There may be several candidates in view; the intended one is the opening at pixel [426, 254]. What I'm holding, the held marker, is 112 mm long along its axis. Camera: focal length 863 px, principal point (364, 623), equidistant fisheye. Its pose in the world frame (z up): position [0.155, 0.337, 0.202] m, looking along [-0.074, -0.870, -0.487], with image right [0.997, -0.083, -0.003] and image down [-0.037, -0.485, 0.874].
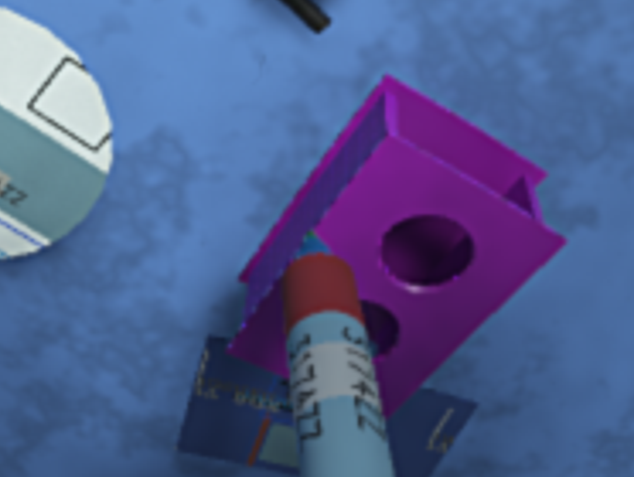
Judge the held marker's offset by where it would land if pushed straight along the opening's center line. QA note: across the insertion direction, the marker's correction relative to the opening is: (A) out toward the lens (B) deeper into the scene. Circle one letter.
B

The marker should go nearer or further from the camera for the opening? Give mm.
Further, 12.8 mm.
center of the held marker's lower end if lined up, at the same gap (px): (428, 281)

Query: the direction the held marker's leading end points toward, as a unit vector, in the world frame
[-0.13, -0.01, -0.99]

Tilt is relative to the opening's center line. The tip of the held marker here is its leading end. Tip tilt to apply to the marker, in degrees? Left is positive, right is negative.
-7.4°
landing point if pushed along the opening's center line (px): (312, 207)

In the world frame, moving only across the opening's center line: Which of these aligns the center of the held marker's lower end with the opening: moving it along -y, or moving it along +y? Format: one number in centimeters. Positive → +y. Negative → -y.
-1.46
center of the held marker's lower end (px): (310, 233)

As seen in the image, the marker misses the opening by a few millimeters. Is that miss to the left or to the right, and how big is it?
To the left, 24.3 mm

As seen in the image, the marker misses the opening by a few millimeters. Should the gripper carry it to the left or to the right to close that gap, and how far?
To the right, 24.3 mm
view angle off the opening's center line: 36.5°
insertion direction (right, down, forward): [0.00, -0.87, 0.49]
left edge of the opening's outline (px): (379, 254)

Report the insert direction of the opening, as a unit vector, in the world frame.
[0.00, 0.00, -1.00]
